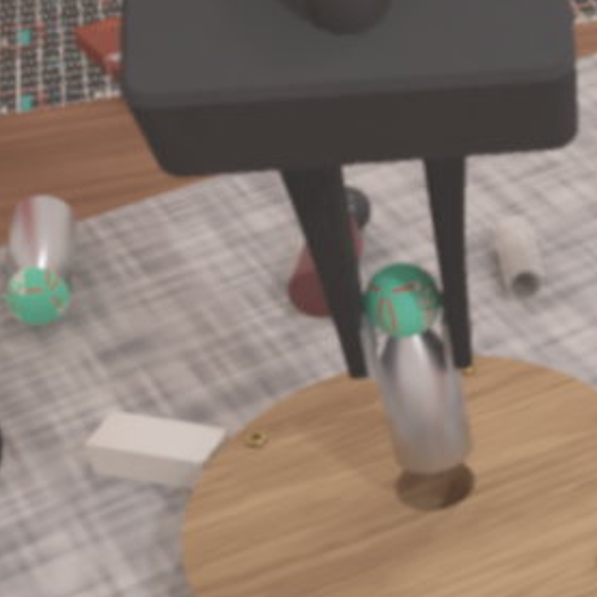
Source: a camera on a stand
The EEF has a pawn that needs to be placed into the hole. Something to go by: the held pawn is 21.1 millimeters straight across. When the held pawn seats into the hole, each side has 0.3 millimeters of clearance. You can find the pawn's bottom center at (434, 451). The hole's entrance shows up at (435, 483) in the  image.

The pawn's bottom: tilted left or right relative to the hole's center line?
right
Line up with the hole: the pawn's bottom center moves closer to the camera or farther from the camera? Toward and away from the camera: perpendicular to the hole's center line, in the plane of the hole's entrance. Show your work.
Bottom at (434, 451), hole at (435, 483)
Gap along the axis ≈ 12.8 mm
Pushed straight in, it lands at (440, 486)
Its miss has a component of 3.7 px closer to the camera
Scale that way ≈ 2.45 px/mm
Offset = 3.7 / 2.45 = 1.5 mm
=> farther
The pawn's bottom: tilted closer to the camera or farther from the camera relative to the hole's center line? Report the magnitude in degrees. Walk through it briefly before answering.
Bottom at (434, 451)
50 mm back along its center line: (399, 287)
If it were straight, that would be at (410, 299)
The difference has a component of 14.5 px farther from the camera
At about 2.31 px/mm, that's 14.5 / 2.31 = 6.3 mm
Its rear end leans asin(6.3 / 50) = 7° that way, so its bottom points closer to the camera
=> closer, 7°
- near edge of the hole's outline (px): (439, 510)
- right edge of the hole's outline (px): (474, 477)
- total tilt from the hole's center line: 8°
